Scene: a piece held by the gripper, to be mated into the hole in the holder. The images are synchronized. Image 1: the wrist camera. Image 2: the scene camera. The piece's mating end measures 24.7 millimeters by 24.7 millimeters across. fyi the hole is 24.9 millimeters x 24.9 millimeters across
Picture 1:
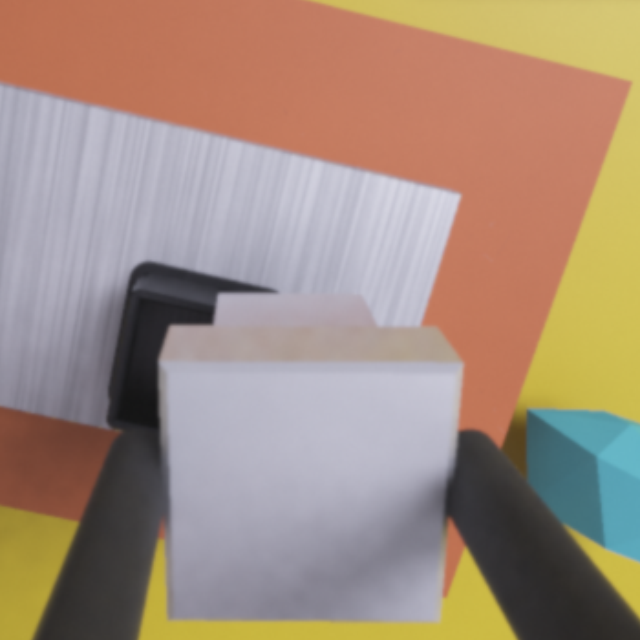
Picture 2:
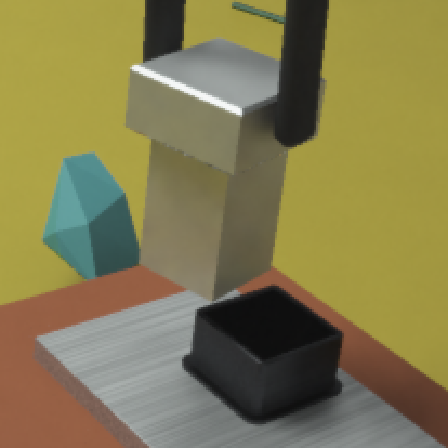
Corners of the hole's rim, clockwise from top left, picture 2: [202, 310], [274, 287], [336, 332], [263, 359]
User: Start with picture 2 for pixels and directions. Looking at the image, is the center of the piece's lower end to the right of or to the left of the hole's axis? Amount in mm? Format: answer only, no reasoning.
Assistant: 18.6 mm left
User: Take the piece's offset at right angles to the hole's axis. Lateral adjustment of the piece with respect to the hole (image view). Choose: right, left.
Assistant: Right
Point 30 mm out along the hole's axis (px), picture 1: [179, 435]
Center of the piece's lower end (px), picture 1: [288, 362]
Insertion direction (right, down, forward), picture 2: [-0.10, 0.92, 0.39]
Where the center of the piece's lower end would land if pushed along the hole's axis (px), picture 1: [286, 344]
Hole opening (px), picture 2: [269, 321]
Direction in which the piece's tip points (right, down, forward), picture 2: [-0.10, 0.92, 0.39]
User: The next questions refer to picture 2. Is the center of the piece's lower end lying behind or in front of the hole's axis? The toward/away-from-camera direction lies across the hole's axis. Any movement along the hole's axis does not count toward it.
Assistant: Behind
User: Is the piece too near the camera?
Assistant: No
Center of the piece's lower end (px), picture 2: [205, 266]
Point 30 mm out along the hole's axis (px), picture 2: [284, 220]
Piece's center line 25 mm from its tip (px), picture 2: [215, 181]
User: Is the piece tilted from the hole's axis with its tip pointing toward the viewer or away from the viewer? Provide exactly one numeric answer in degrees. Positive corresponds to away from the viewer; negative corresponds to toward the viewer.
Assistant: 0
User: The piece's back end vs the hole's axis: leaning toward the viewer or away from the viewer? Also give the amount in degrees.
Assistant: 0°
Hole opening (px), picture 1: [190, 376]
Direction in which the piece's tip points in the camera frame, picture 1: [0.01, -0.35, 0.94]
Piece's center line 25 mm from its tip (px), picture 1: [295, 412]
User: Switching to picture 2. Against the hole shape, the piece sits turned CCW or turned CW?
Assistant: CCW
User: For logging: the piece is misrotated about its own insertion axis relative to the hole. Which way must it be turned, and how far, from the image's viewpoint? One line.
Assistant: clockwise 13 degrees
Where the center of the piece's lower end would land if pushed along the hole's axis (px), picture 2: [200, 301]
